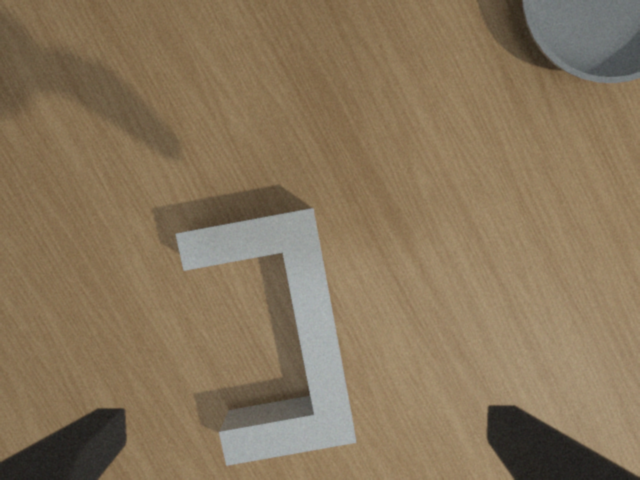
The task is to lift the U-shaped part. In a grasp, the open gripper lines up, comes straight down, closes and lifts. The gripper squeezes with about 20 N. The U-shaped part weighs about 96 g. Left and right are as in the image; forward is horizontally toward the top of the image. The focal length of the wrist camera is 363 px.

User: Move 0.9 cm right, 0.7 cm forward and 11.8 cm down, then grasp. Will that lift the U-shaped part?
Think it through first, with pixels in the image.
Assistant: Open fingertips: (251, 291) and (407, 289)
Their height above the table: 1.1 cm
Way in: clear.
The fingers overlap it by 1.1 cm from their tips.
Width at the pads: 2.0 cm
Once gripped, the pads press on it head-on.
Weight: about 96 g
Center of mass: (288, 330), 2.6 cm horizontally from the middle of where it's gripped
The pads can hold that.
Answer: Yes.

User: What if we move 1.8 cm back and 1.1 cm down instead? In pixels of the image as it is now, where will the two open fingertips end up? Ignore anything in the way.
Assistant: (150, 462) and (466, 459)

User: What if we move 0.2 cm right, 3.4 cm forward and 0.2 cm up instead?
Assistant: (123, 289) and (504, 286)
